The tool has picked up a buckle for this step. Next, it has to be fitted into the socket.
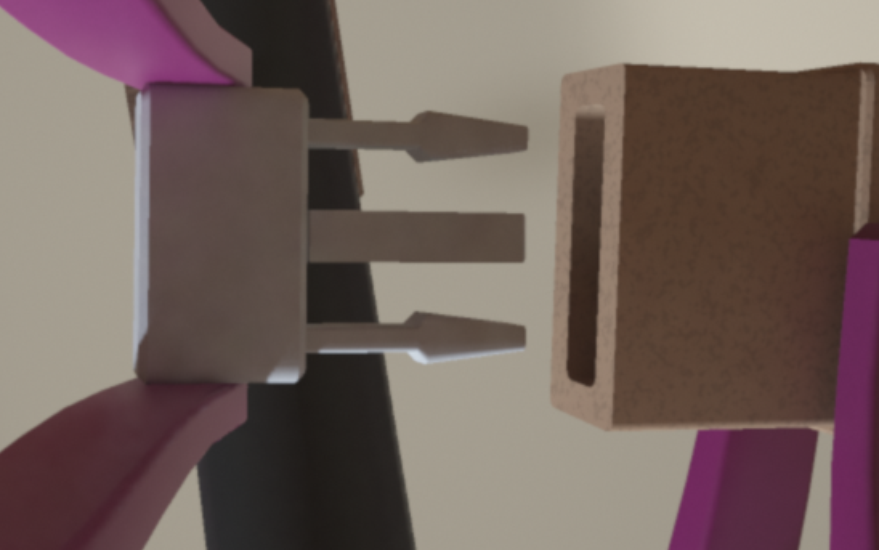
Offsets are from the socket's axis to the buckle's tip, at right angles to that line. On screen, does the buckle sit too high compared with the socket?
Yes
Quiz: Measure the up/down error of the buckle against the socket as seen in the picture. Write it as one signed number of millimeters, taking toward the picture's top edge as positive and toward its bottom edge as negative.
+0.8 mm
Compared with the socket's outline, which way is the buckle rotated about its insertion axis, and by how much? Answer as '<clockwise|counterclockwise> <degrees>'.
counterclockwise 3
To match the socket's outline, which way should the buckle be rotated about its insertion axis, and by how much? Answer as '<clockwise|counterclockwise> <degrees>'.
clockwise 3
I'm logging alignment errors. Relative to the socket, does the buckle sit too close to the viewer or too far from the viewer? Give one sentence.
It sits too far from the viewer.
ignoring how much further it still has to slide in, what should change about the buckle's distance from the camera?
make it closer
